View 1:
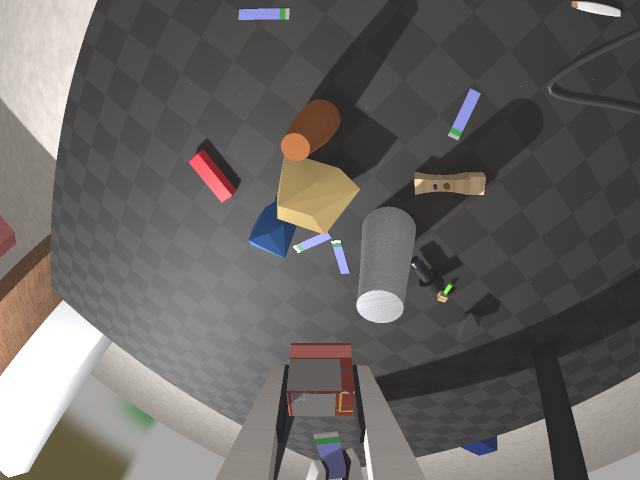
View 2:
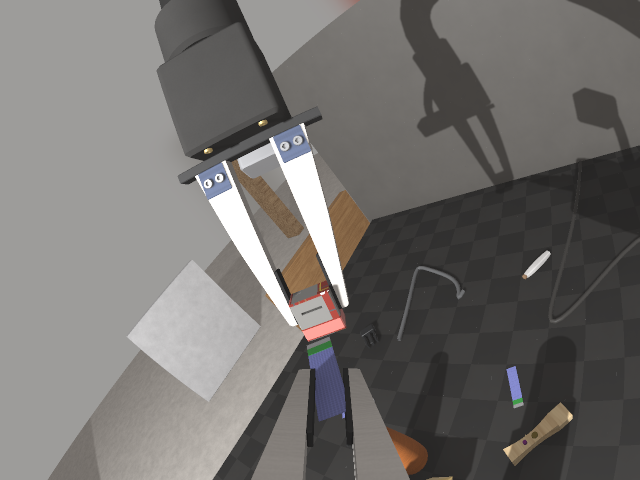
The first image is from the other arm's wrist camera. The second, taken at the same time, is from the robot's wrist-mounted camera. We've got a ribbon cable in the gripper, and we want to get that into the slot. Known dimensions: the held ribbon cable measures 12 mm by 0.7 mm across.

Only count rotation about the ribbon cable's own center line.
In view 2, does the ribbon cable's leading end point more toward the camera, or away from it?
away
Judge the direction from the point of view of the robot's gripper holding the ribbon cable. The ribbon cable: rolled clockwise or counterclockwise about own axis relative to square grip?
counterclockwise
